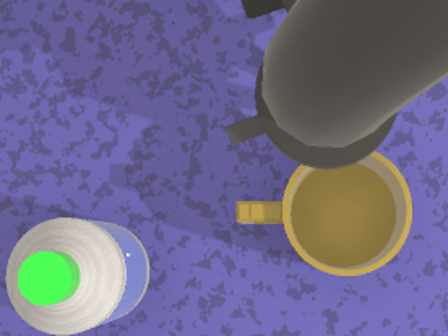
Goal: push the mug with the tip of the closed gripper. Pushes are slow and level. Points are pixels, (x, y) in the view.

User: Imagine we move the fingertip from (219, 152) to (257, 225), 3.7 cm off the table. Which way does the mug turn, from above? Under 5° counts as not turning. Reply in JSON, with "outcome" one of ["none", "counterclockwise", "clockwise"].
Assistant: {"outcome": "counterclockwise"}
